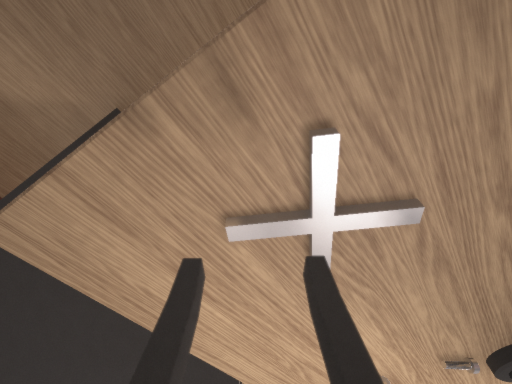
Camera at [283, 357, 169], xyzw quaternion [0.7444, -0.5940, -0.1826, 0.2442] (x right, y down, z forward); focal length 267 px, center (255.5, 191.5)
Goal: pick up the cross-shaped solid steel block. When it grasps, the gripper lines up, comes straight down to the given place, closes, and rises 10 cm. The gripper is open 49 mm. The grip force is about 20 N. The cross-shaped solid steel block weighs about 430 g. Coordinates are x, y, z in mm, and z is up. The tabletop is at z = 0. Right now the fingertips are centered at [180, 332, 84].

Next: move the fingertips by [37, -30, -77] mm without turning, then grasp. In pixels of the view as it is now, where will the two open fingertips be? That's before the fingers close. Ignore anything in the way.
[272, 144] and [345, 143]

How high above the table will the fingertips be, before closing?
7 mm

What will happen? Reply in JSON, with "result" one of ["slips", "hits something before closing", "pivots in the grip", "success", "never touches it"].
{"result": "pivots in the grip"}

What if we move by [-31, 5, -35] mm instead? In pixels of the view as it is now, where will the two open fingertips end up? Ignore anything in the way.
[197, 254] and [272, 252]

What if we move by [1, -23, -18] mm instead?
[250, 246] and [338, 245]

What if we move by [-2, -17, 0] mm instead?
[237, 275] and [334, 274]

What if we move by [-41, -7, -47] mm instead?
[216, 252] and [284, 251]

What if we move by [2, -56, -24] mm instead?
[304, 245] and [387, 244]

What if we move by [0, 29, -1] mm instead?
[143, 257] and [246, 255]

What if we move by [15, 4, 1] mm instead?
[198, 248] and [306, 246]
